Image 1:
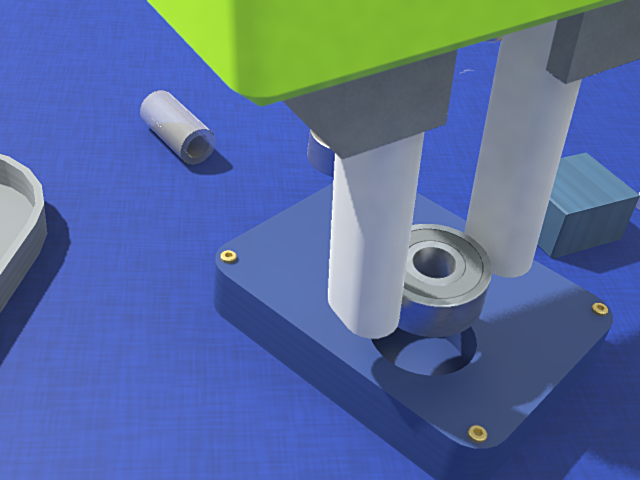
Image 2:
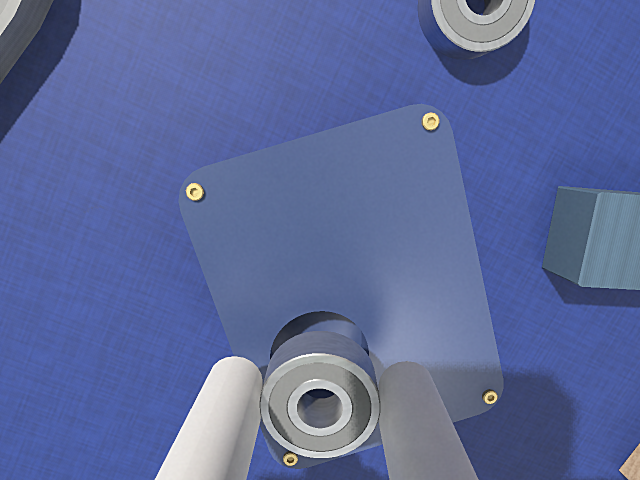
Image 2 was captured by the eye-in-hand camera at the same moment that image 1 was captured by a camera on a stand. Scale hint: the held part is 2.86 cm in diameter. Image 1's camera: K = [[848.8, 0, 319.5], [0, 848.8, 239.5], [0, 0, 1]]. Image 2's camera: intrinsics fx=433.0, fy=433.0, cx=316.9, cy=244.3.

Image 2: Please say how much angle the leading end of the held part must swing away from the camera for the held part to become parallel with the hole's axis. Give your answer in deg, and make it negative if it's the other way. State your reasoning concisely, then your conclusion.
If it were straight, the held part would be seen about 31° from end-on
It's seen about 33° from end-on
Its rear end leans 33 - 31 = 2° farther from the camera, so its leading end points closer to the camera
Answer: 2

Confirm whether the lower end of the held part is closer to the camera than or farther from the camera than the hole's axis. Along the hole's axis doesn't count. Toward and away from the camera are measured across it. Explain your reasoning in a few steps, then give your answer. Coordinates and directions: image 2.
Image 2: leading end at (320, 380), hole at (319, 357)
Image 1: leading end at (428, 293), hole at (422, 334)
Let g be the gap along the axis, d the offset away from image 2's camera, and s the offset to the right in image 2
s ≈ -0.8 mm
In image 2 it looks 5.6 mm out along the axis: 0.47 g + 0.88 d + 0.01 s = 5.6
In image 1 it looks 10.3 mm out along the axis: 0.73 g - 0.37 d + 0.58 s = 10.3
Solving: g = 14.1 mm, d = -1.2 mm
Answer: Closer

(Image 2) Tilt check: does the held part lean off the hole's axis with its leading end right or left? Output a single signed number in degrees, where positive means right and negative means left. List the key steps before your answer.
Leading end at (320, 380)
10 mm back along its center line: (319, 404)
If it were straight, that would be at (324, 402)
The difference has a component of 4.9 px left
At about 4.21 px/mm, that's 4.9 / 4.21 = 1.2 mm
Its rear end leans asin(1.2 / 10) = 7° that way, so its leading end points right
Answer: 7
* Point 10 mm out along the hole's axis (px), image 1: (430, 307)
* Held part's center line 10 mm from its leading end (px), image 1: (433, 266)
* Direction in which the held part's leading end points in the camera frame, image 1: [-0.05, 0.72, 0.70]
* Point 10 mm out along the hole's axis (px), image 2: (323, 375)
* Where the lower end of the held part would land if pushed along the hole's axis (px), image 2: (316, 354)
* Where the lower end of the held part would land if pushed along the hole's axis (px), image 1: (417, 333)

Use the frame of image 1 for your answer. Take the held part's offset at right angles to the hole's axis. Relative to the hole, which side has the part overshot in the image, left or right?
Left

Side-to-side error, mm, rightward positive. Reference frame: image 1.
-1.4 mm
